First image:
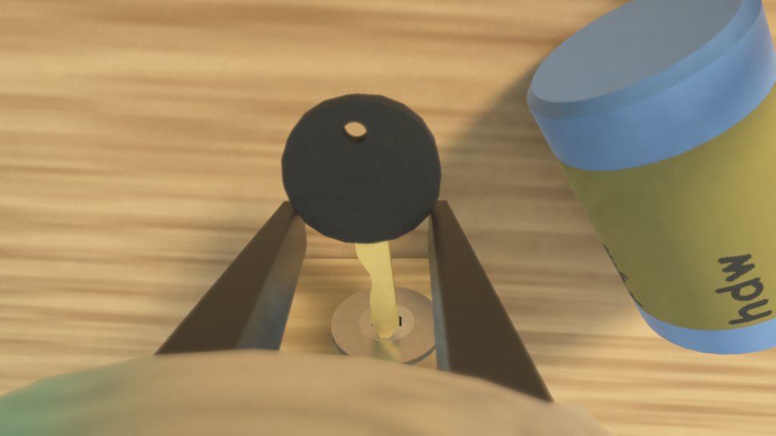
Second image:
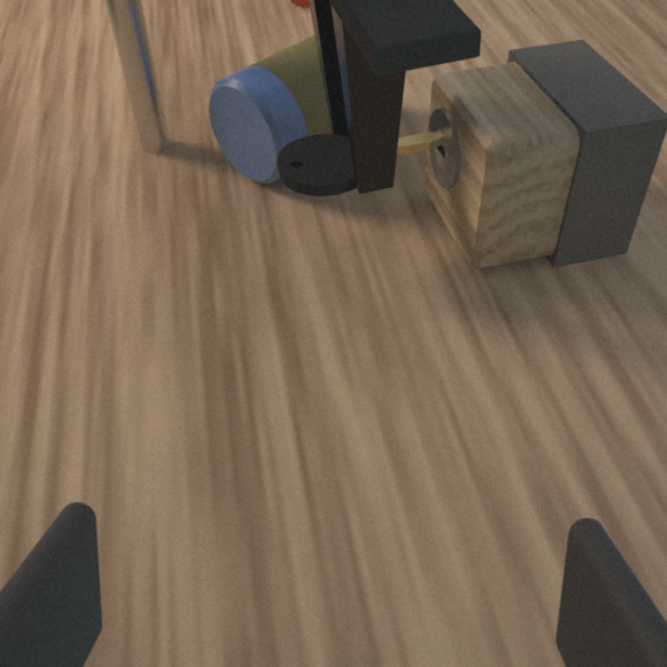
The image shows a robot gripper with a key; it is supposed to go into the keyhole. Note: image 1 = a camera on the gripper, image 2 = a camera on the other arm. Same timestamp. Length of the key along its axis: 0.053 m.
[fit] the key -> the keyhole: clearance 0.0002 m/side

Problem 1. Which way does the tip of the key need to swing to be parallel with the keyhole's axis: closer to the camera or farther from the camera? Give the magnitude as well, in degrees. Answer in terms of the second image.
Closer, 4°

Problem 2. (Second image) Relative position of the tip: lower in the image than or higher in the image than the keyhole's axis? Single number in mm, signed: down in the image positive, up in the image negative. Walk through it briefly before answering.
Tip at (441, 138), keyhole at (441, 149)
Gap along the axis ≈ 0.2 mm
Pushed straight in, it lands at (442, 138)
Its miss has a component of 10.5 px up in the image
Scale that way ≈ 3.26 px/mm
Offset = 10.5 / 3.26 = 3.2 mm
Answer: -3.2

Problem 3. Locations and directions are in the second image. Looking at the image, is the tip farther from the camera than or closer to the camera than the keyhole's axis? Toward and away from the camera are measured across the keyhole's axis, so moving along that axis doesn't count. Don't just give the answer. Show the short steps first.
The second image: tip at (441, 138), keyhole at (441, 149)
The first image: tip at (385, 333), keyhole at (386, 321)
Let g be the gap along the axis, d the offset away from the second image's camera, and s the offset downward in the second image
s ≈ -3.2 mm
In the second image it looks -0.5 mm out along the axis: 0.95 g + 0.33 d = -0.5
In the first image it looks -0.3 mm across the axis (right is positive): 0.86 d - 0.51 s = -0.3
Solving: g = 0.3 mm, d = -2.2 mm
Answer: Closer

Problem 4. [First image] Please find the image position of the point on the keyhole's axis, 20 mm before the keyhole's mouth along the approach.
(384, 248)

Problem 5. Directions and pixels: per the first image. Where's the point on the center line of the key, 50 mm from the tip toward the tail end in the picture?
(353, 113)

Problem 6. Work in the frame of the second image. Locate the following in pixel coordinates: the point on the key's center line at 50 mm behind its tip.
(288, 171)

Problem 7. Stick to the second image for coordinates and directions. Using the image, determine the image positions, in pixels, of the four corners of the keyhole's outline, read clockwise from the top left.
(438, 139), (445, 150), (444, 159), (437, 148)

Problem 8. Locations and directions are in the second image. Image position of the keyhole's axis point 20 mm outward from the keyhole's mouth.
(380, 159)

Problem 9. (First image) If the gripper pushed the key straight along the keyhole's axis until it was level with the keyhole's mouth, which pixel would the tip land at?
(385, 334)

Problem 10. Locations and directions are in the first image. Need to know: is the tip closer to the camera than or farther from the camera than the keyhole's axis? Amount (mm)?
Closer, 3.9 mm
